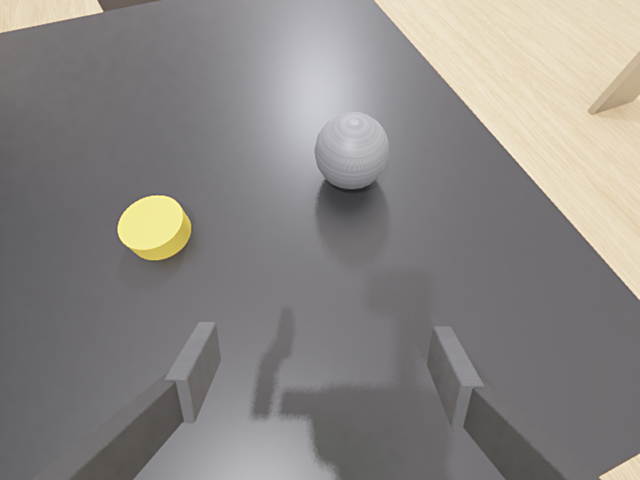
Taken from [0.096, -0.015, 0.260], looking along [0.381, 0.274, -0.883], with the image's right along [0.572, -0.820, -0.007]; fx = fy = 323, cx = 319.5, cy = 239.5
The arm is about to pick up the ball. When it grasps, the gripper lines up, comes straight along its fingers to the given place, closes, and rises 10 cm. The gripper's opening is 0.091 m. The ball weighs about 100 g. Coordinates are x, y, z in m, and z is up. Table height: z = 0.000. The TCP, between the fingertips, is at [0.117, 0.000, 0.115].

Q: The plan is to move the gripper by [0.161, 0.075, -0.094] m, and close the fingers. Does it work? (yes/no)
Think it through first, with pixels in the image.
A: Open fingertips: [306, 169] and [403, 170]
Their height above the table: 0.021 m
Way in: clear.
The fingers overlap it by 0.032 m from their tips.
Width at the pads: 0.065 m
Once gripped, the pads press on it about 10° from head-on.
Weight: about 100 g
Center of mass: [351, 151]
The pads can hold that.
Answer: yes

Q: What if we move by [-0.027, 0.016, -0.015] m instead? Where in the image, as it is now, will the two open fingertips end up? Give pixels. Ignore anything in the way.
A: [162, 376] and [362, 381]
